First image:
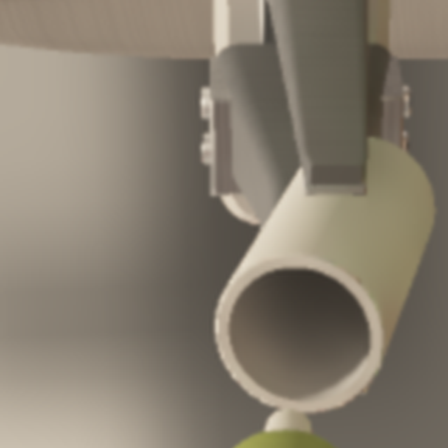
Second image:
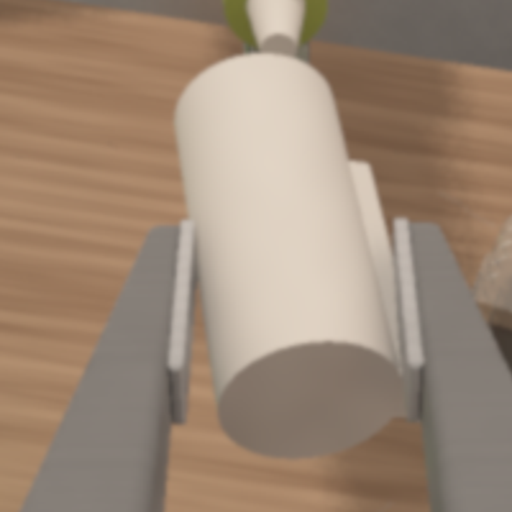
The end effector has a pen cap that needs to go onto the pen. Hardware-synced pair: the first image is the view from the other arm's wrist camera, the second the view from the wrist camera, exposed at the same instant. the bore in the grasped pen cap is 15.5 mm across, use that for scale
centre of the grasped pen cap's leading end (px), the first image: (299, 335)
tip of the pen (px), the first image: (288, 427)
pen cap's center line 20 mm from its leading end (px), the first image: (331, 269)
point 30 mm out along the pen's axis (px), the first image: (295, 288)
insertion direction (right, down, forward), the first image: [-0.03, 0.57, -0.82]
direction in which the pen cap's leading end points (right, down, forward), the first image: [-0.20, 0.46, -0.86]
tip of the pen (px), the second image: (278, 49)
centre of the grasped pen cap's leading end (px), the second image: (254, 114)
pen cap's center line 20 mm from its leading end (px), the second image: (278, 239)
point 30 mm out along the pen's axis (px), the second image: (287, 191)
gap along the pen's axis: 13.2 mm
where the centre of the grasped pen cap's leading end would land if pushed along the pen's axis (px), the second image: (252, 55)
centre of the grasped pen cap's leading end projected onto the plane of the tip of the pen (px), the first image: (296, 400)
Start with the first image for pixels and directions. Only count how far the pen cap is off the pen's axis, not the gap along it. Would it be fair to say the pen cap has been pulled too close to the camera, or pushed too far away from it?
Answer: pulled
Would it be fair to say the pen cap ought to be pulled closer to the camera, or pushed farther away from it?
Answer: pushed
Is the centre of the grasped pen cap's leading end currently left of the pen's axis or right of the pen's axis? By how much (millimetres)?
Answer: 0.7 mm right
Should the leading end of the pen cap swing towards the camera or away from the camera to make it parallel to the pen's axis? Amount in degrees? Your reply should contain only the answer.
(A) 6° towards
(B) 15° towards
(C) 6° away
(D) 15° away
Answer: C
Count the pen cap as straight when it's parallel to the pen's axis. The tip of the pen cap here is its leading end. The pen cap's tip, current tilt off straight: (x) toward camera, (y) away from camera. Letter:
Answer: x
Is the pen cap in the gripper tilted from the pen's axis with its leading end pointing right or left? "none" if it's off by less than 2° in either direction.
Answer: left
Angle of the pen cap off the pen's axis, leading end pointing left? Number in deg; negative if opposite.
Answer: +10
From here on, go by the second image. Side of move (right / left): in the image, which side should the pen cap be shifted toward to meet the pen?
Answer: Right
